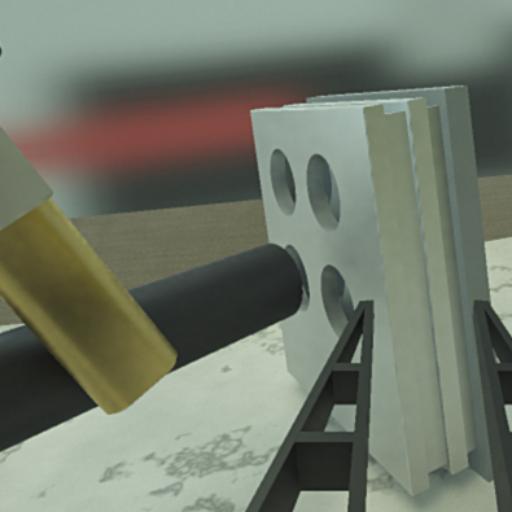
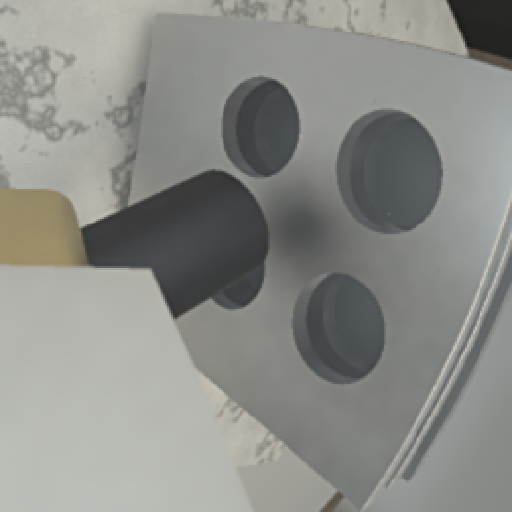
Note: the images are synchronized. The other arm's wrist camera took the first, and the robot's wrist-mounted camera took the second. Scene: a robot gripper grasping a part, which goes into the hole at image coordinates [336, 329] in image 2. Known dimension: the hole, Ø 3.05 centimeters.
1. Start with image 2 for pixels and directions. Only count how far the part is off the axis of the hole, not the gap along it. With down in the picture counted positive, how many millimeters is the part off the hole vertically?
-33.5 mm
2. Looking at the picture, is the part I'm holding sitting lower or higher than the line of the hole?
higher
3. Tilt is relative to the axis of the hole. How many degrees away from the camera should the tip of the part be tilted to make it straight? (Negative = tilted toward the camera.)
10°
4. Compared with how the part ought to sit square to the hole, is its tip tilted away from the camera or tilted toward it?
Toward it
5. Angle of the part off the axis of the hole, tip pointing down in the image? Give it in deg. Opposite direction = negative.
-17
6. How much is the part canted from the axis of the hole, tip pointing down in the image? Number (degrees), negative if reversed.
-17
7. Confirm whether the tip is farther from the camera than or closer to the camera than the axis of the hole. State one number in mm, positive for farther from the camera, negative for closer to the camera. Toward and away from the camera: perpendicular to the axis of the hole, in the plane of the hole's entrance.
18.7
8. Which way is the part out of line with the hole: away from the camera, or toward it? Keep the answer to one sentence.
It is out of line away from the camera.
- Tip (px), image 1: (277, 280)
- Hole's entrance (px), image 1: (322, 193)
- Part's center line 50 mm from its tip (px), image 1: (160, 327)
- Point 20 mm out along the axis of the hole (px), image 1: (272, 204)
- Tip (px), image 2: (227, 222)
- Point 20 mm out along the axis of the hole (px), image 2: (295, 343)
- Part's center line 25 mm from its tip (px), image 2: (158, 259)
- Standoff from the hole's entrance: 16.6 mm
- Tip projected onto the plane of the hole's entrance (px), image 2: (264, 220)
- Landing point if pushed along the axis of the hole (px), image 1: (315, 269)
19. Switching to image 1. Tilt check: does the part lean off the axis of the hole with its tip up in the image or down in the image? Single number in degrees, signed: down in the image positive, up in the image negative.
-4
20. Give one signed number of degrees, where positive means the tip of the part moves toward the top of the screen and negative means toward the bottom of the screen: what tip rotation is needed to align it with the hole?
-4
